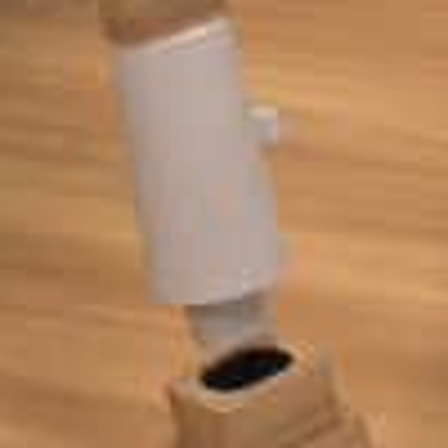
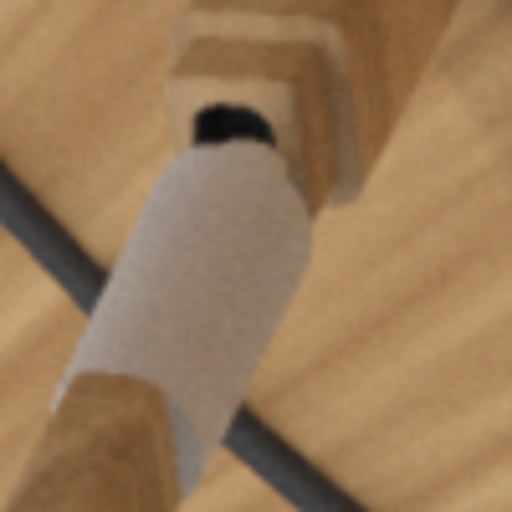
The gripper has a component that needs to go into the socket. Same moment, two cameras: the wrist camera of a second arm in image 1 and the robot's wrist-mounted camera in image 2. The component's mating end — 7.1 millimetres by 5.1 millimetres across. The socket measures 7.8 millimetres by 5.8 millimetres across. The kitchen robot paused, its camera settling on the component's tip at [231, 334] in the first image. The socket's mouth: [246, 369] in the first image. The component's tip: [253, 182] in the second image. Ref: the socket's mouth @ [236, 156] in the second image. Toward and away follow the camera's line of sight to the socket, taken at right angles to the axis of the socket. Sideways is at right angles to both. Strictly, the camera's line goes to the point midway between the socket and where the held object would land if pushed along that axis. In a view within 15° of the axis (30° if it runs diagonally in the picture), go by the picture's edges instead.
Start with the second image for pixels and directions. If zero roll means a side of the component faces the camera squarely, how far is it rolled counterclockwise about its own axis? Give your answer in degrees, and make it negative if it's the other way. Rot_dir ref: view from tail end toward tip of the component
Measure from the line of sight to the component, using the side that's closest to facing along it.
+27.0
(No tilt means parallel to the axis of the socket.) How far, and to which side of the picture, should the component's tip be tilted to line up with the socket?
2.7° to the right
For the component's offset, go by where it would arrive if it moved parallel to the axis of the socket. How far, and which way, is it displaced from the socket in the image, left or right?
2 mm right
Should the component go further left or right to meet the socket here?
left
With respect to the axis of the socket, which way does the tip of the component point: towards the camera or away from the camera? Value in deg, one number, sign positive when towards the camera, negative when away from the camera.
+0.4
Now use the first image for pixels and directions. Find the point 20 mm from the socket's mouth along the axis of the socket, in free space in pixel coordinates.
[200, 163]
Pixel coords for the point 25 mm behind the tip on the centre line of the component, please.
[175, 69]
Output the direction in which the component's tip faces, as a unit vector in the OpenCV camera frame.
[0.18, 0.88, 0.43]
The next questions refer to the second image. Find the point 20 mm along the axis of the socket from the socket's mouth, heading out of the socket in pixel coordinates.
[139, 311]
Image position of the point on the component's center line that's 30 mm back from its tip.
[120, 454]
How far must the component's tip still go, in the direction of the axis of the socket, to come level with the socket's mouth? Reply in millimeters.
3 mm
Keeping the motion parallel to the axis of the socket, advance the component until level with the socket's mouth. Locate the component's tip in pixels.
[265, 163]
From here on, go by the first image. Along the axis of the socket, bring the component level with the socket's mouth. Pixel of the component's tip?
[237, 360]
